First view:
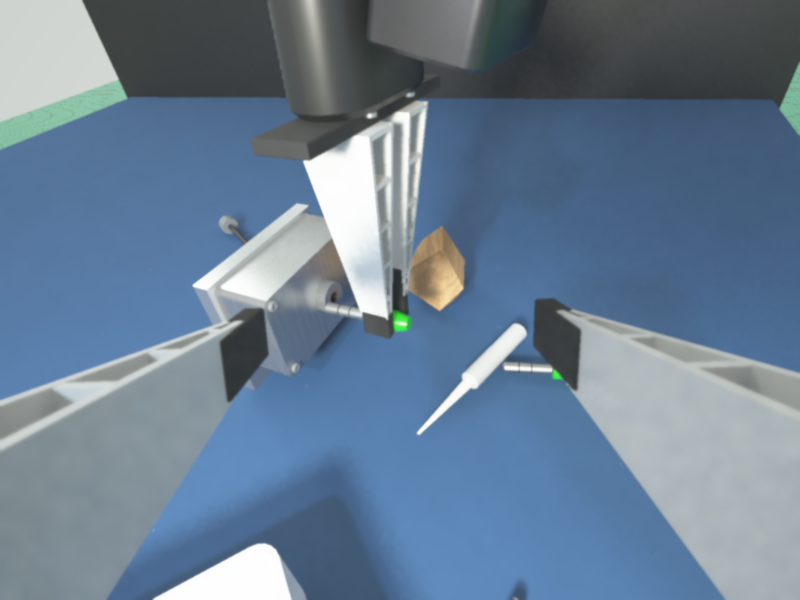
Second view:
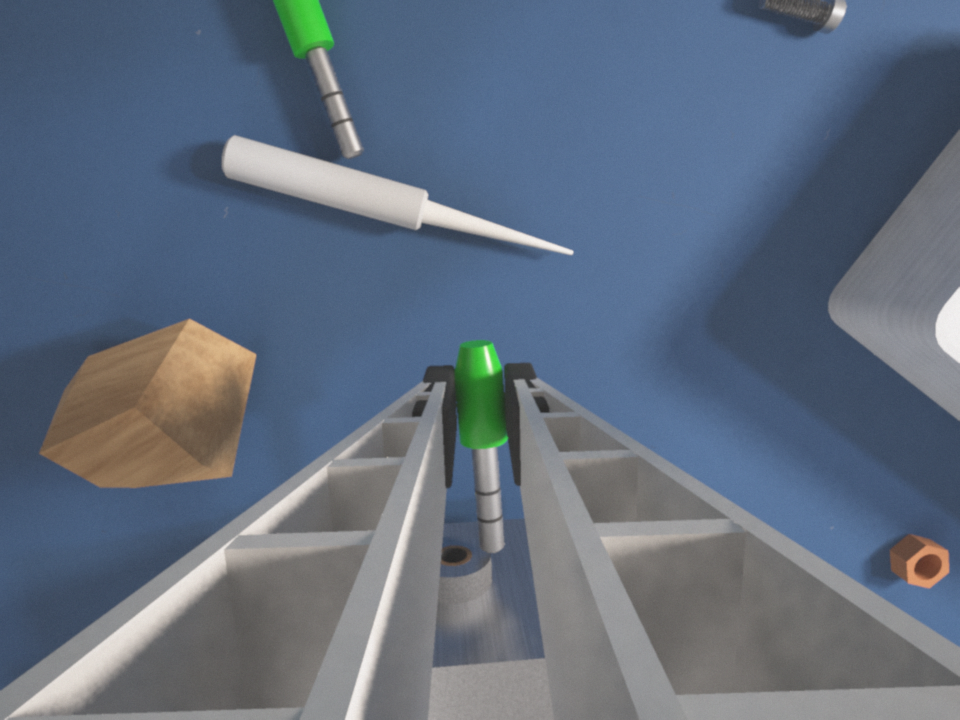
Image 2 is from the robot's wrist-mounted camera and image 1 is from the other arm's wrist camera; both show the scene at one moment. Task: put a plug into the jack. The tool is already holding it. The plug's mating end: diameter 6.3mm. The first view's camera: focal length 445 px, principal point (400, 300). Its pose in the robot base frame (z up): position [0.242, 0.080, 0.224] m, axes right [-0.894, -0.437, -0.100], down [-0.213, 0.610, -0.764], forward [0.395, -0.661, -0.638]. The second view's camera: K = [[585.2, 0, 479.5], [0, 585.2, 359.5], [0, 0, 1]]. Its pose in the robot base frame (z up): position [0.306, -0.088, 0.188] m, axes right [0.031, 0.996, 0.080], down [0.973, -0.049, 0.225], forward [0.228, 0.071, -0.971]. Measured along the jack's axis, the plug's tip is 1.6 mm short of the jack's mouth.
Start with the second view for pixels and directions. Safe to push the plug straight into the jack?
Not yet. Swing the plug's back end 3° to the right, pivoting on its leading end. Move the plug 10.0 mm to the left. Then slide it straight in.
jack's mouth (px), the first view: (333, 297)
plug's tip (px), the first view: (327, 307)
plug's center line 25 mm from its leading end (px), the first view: (363, 314)
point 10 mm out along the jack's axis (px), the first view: (347, 300)
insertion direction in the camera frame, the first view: [-0.89, -0.21, 0.39]
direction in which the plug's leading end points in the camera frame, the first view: [-0.91, -0.17, 0.38]
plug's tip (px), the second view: (492, 548)
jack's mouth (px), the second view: (453, 555)
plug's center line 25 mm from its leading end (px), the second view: (485, 458)
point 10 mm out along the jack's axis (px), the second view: (451, 519)
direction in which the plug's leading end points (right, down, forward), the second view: [0.08, 0.96, 0.26]
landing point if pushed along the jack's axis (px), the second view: (492, 553)
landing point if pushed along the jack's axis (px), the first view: (324, 306)
